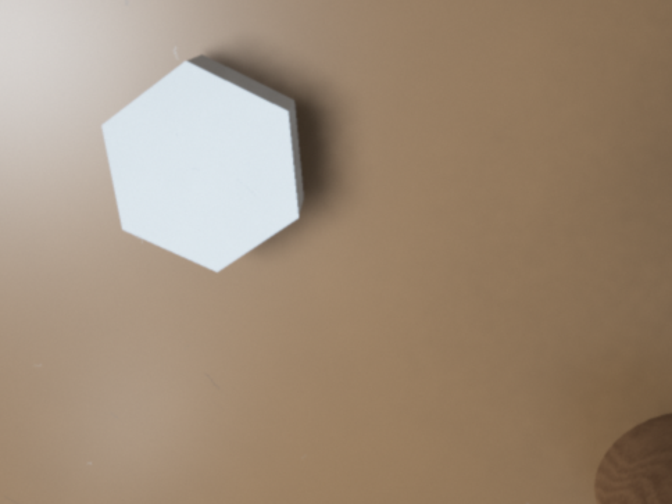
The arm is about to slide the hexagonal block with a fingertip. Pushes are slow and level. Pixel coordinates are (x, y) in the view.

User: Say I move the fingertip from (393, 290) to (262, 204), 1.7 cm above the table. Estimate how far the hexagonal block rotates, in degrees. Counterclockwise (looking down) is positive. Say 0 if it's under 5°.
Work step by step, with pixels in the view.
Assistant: In the view, it goes mostly left.
The center of mass is at (209, 164). Projected to the push's height, it's at (206, 167).
The push's line passes through the center of mass.
Pushing left, through the center of mass, slides it with almost no turn.
Answer: 0
